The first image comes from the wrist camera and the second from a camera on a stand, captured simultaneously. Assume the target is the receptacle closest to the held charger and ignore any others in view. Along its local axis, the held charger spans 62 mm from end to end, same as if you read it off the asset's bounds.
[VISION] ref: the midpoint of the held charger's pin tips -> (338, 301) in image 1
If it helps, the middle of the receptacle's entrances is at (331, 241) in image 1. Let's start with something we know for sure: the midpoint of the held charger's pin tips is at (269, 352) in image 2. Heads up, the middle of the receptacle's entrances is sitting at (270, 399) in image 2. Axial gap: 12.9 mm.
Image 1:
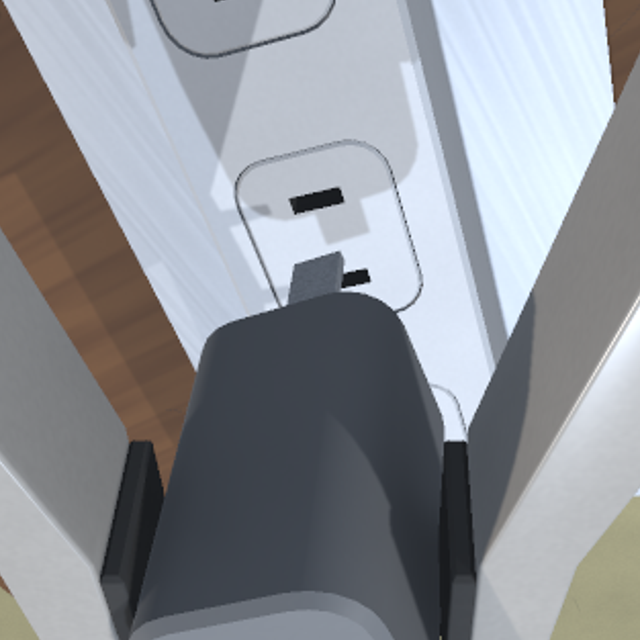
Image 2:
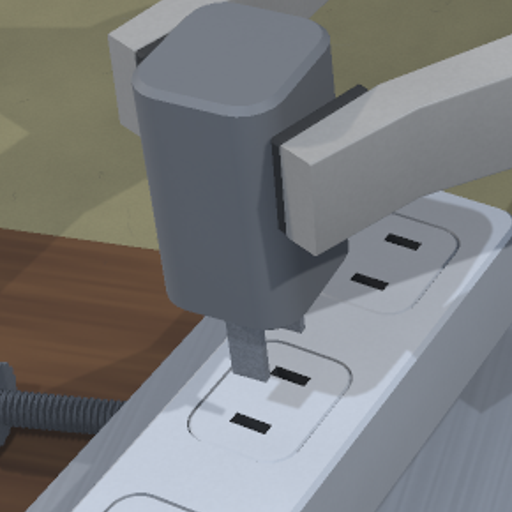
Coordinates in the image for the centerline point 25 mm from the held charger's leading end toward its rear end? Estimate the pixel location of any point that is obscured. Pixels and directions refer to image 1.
(321, 431)
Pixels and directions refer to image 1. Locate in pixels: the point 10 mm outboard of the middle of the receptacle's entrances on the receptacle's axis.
(325, 284)
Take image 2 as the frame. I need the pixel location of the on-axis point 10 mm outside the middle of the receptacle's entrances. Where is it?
(265, 357)
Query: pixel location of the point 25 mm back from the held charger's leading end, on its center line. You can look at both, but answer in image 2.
(255, 239)
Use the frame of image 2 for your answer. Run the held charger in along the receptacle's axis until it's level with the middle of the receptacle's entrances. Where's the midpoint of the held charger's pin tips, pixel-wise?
(276, 406)
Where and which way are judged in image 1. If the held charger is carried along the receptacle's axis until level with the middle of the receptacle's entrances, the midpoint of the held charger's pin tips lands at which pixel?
(345, 245)
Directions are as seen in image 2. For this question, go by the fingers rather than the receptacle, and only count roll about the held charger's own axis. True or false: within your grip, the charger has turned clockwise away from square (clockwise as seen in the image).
False
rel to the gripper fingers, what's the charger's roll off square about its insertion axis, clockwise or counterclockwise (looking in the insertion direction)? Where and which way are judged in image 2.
counterclockwise
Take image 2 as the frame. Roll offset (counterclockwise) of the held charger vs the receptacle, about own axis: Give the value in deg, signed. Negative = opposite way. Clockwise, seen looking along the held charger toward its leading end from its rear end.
4.7
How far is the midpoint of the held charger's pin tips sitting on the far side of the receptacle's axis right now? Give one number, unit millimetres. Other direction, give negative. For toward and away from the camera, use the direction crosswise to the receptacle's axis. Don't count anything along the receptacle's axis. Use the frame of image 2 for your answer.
-2
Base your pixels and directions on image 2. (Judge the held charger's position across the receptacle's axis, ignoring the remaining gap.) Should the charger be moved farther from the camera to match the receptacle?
Yes
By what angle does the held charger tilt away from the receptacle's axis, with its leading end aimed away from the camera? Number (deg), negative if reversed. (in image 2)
-0.1
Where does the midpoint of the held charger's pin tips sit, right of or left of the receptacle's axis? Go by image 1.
Right
